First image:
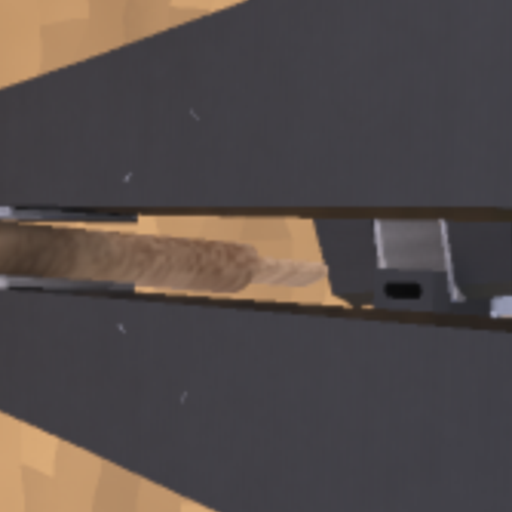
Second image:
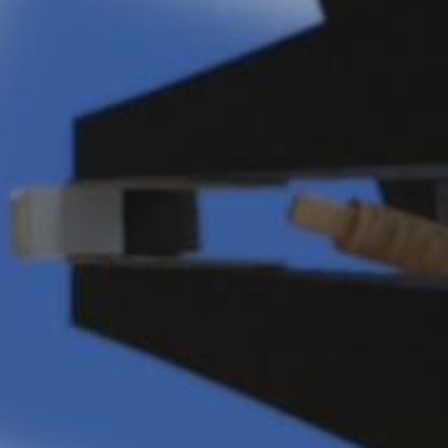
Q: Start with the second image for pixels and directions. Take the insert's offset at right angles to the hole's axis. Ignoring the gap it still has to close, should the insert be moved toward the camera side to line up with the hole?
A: No

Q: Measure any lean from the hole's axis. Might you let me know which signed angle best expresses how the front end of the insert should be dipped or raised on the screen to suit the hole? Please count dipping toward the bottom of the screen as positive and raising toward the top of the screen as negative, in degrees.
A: +15°

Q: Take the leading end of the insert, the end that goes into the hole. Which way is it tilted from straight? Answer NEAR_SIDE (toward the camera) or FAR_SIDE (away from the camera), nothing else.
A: FAR_SIDE

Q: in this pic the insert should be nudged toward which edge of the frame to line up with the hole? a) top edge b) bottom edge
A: b

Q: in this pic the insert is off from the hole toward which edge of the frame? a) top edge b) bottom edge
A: a

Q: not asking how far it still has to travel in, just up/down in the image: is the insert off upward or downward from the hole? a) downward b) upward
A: b
